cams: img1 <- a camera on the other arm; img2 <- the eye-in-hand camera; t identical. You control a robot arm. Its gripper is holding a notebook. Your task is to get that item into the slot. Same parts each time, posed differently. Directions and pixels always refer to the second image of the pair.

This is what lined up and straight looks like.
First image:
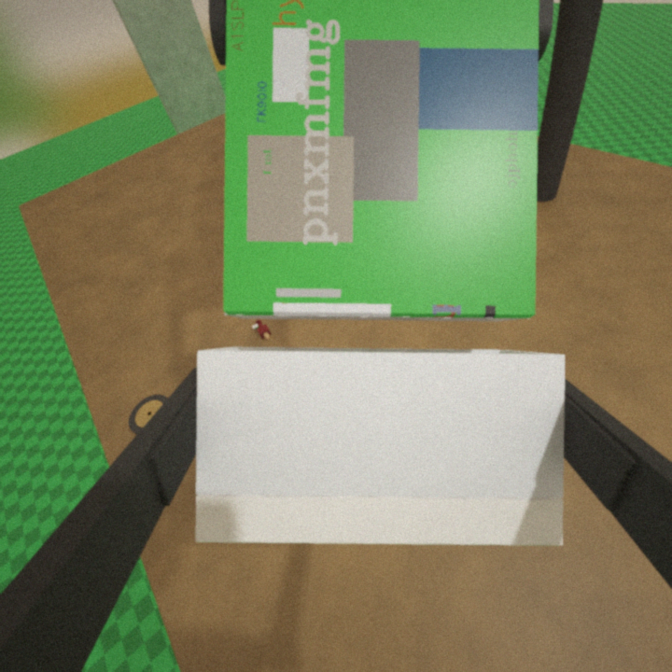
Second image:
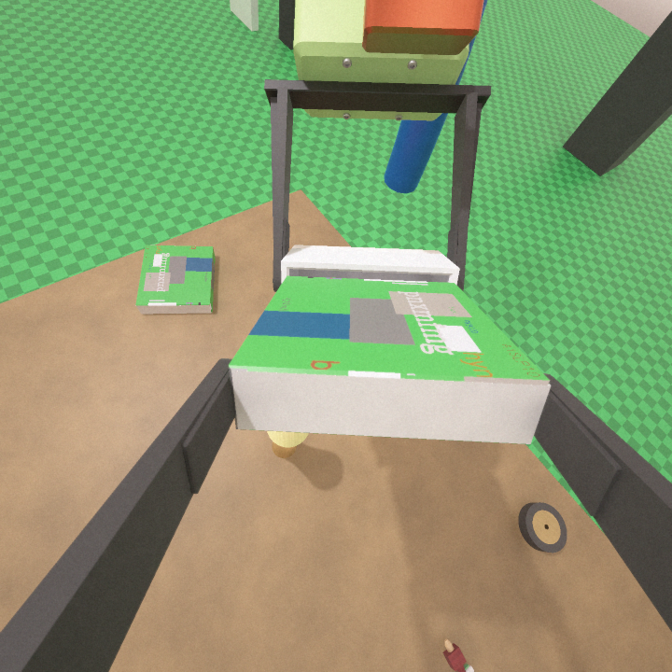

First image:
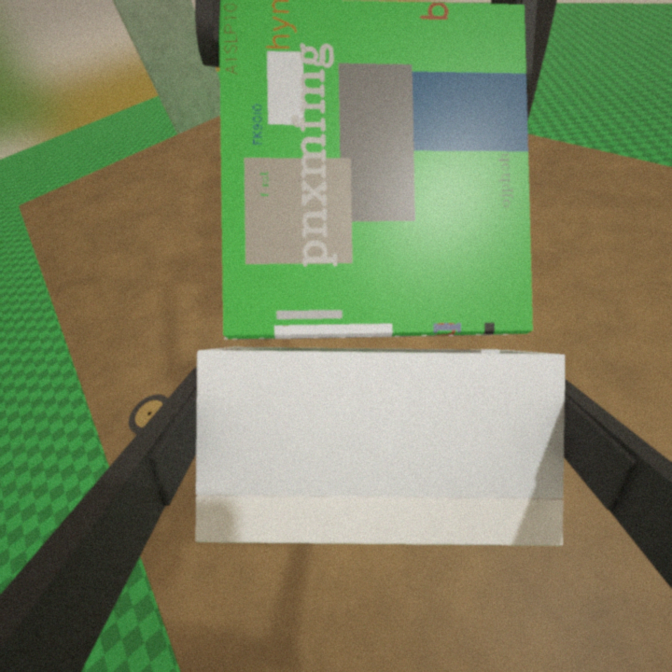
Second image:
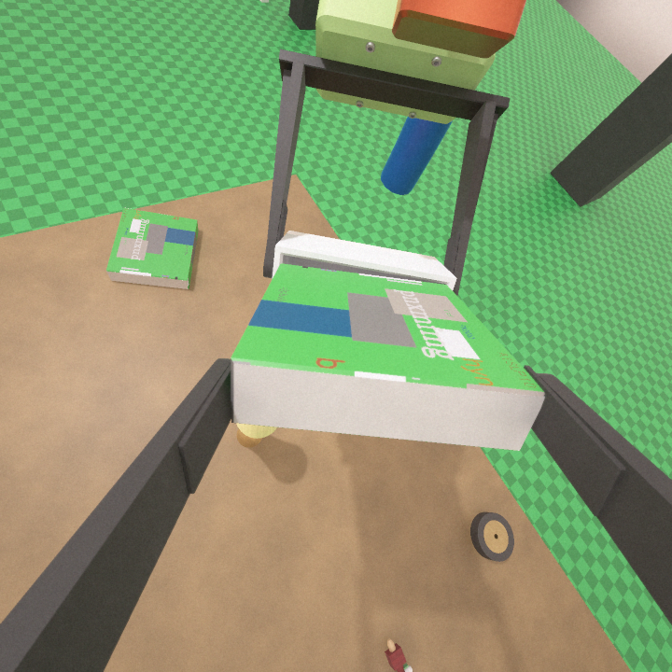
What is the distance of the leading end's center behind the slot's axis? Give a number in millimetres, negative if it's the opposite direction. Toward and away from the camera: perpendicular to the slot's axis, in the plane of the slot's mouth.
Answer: +0.1

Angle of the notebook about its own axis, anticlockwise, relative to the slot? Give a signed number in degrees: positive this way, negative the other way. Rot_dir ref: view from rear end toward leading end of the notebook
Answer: +2

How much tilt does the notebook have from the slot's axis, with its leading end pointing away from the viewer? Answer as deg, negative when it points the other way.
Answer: -1
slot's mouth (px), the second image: [361, 291]

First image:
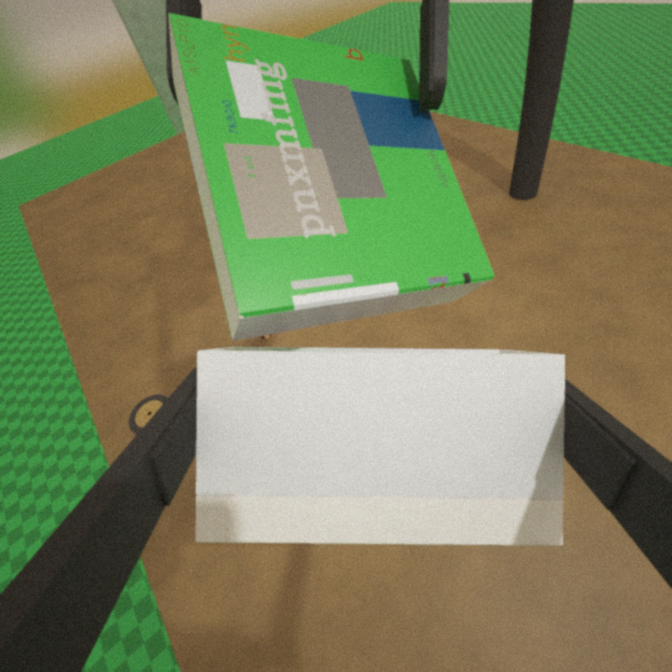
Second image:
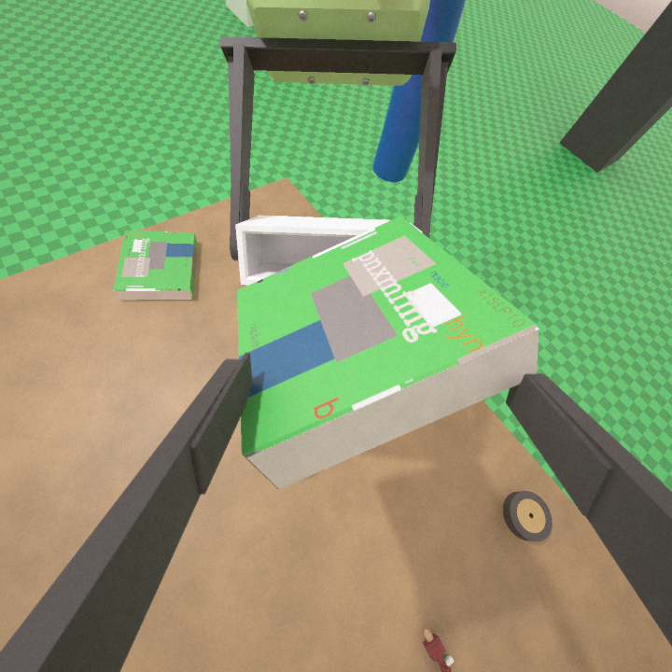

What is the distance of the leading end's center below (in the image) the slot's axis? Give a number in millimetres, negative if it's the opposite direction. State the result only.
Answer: +3.1

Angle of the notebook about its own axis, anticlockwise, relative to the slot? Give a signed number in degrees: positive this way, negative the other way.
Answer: +23

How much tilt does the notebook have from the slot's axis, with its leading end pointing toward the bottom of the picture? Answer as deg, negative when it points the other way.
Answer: -12
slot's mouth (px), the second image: [327, 259]

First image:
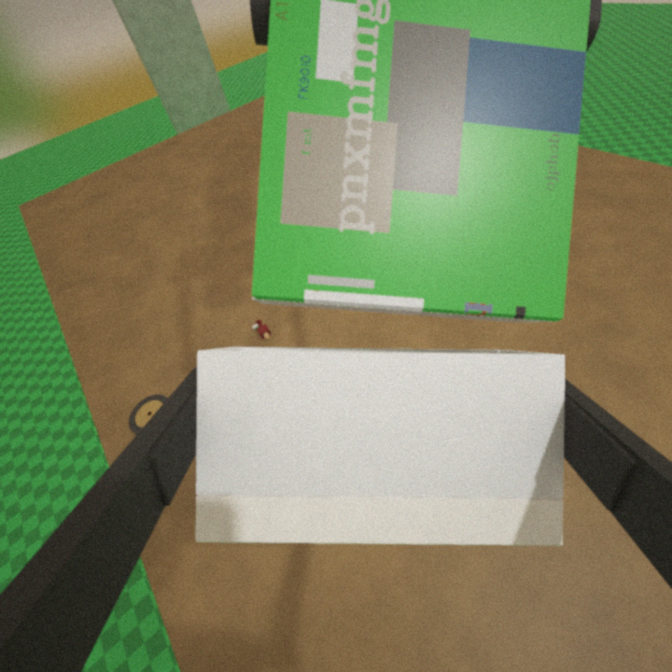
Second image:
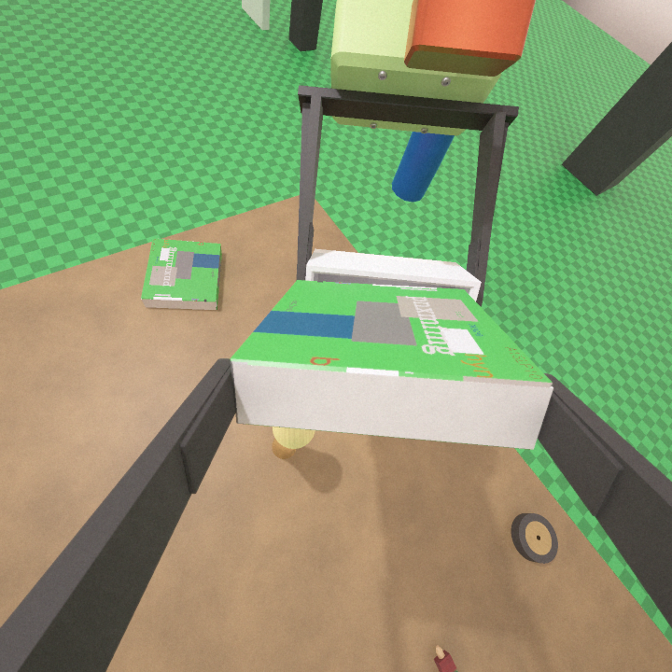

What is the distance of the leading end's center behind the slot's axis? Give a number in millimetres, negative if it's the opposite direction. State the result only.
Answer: -4.4

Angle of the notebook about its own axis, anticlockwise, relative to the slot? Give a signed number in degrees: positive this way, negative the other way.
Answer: +3

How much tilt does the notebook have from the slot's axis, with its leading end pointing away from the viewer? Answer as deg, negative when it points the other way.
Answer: +2
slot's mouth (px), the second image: [389, 301]
